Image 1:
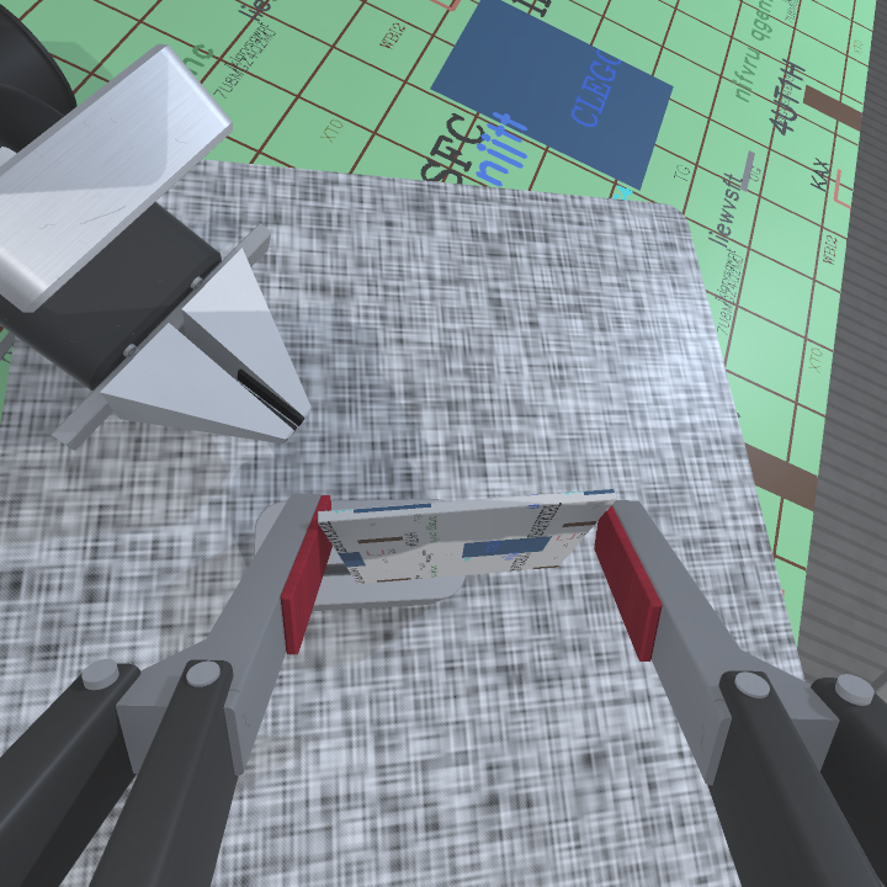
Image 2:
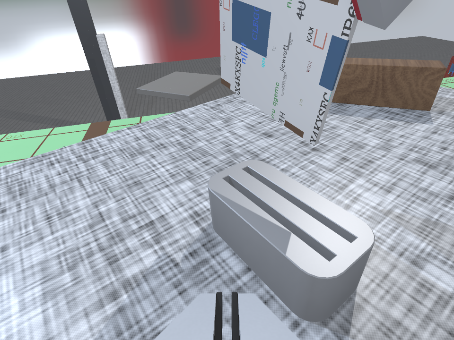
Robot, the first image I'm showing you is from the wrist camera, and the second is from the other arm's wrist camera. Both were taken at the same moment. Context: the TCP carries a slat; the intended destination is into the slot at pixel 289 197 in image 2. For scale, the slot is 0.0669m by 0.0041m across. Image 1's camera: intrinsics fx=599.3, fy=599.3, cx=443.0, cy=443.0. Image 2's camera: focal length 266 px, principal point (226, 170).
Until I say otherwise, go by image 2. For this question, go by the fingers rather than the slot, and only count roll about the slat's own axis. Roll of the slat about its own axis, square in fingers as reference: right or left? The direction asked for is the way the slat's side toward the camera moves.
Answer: right
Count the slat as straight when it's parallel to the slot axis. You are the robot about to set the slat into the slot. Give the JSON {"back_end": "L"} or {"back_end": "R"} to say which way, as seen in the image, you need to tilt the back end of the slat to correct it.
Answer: {"back_end": "L"}
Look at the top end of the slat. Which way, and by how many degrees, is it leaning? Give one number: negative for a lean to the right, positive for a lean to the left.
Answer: -5°
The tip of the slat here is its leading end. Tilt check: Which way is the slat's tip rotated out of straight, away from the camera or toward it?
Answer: The tip is rotated 11° away from the camera.
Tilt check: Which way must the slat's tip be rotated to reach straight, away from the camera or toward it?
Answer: The tip must be rotated 11° toward the camera.
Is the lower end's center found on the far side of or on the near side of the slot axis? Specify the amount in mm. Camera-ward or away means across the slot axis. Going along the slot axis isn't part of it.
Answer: far side, 23.6 mm
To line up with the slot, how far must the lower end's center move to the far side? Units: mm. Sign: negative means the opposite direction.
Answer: -23.6
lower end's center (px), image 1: (458, 571)
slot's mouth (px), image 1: (364, 568)
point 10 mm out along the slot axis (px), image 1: (366, 564)
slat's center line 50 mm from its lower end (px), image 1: (464, 530)
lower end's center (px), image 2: (263, 109)
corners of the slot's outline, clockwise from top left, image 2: (242, 168), (247, 166), (357, 237), (351, 242)
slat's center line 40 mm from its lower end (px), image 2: (273, 19)
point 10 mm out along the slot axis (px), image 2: (291, 180)
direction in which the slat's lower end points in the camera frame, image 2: [0.00, 0.68, 0.73]
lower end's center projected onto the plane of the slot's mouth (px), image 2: (261, 167)
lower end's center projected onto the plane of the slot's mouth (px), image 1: (436, 583)
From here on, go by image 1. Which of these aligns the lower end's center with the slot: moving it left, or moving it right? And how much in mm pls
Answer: left, 27.6 mm
